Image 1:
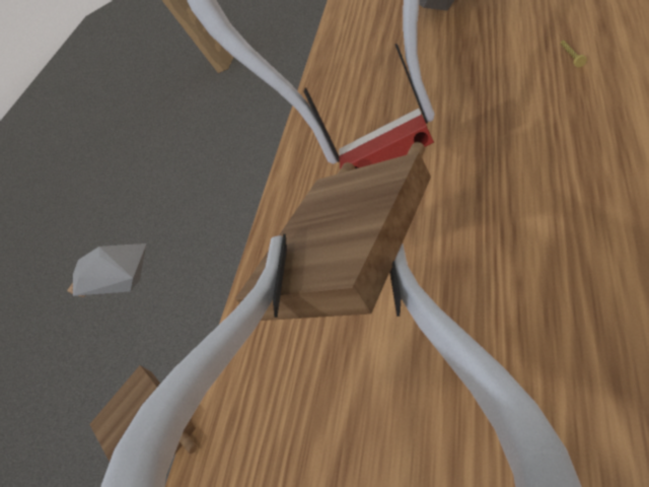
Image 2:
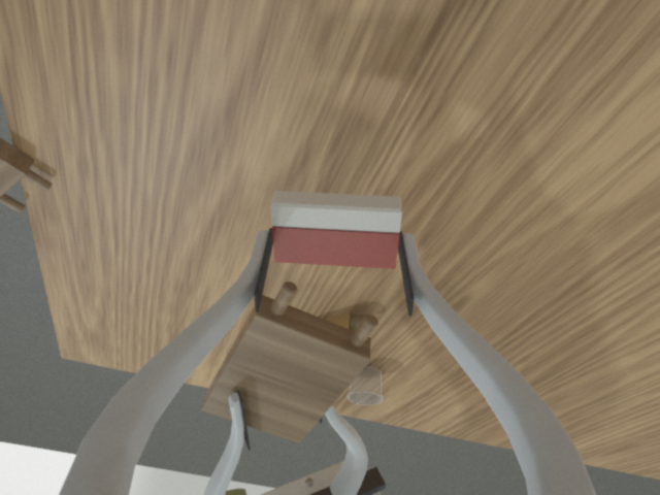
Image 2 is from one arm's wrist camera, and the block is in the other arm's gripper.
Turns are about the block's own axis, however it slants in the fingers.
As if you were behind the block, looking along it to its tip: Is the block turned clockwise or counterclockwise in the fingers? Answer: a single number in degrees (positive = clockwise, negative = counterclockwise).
-30
